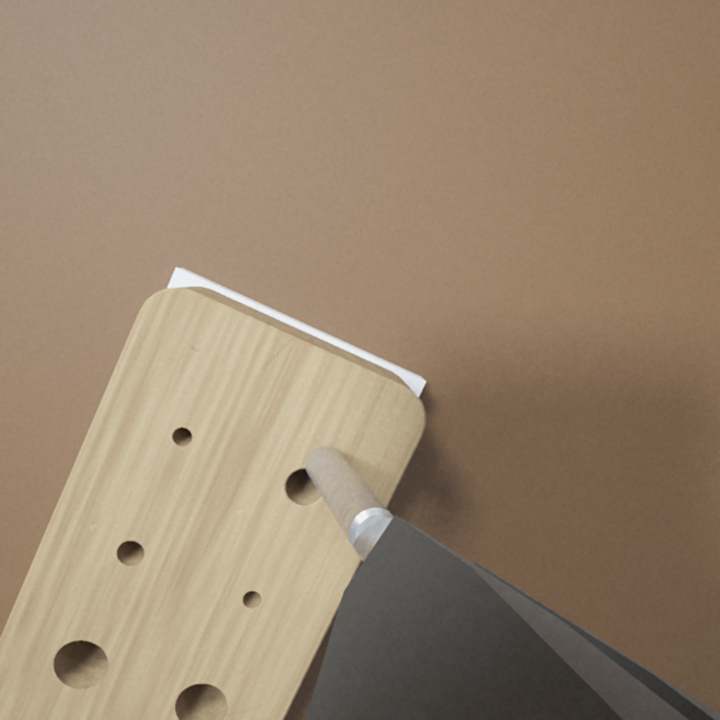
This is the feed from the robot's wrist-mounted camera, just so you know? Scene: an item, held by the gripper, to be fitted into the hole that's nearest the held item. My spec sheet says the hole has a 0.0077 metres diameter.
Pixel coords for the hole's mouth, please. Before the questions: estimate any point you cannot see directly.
[304, 487]

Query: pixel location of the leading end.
[323, 462]

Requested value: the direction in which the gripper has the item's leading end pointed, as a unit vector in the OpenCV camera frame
[-0.28, -0.12, 0.95]

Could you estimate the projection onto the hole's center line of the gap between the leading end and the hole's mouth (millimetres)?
0.7

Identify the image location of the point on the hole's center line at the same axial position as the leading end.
[304, 488]

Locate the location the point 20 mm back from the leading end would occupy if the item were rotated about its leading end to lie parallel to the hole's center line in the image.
[326, 503]

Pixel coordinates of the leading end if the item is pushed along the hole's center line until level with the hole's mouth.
[322, 461]

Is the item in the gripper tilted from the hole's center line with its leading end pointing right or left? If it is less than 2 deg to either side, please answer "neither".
left

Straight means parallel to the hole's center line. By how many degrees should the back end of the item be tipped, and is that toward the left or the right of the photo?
11.5°, toward the left.

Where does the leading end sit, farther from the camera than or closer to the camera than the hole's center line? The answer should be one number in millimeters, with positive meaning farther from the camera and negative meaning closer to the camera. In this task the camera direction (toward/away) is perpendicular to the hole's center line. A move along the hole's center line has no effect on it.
-5.2

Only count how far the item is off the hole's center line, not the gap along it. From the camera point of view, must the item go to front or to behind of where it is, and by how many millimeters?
To behind, 5.2 mm

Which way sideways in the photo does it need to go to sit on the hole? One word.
left
